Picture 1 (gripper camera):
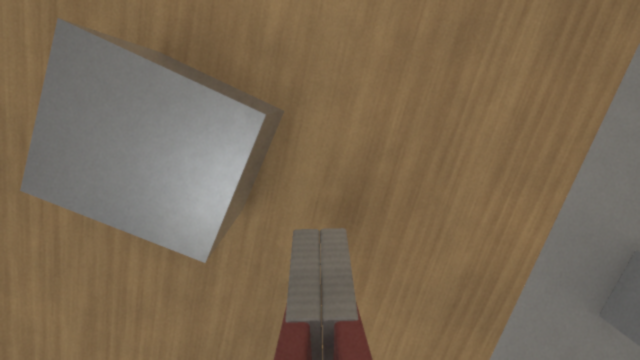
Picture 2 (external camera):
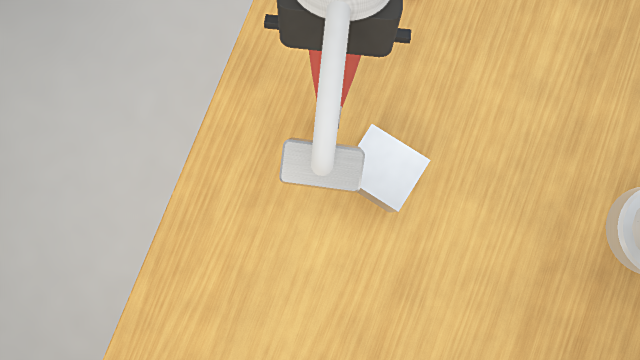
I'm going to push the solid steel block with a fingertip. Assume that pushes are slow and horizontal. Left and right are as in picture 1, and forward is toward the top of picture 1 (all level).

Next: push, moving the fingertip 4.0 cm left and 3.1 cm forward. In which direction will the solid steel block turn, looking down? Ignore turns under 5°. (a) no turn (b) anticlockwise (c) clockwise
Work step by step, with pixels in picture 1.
The push goes from (320, 252) to (215, 180).
In picture 1, it goes mostly left.
The center of mass is at (178, 142). Projected to the push's height, it's at (169, 145).
The push's line passes through the center of mass.
Pushing left, through the center of mass, slides it with almost no turn.
Answer: a

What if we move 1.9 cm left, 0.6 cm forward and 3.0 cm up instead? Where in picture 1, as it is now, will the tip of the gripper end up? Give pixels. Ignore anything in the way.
(260, 282)

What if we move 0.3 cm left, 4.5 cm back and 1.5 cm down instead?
(313, 318)
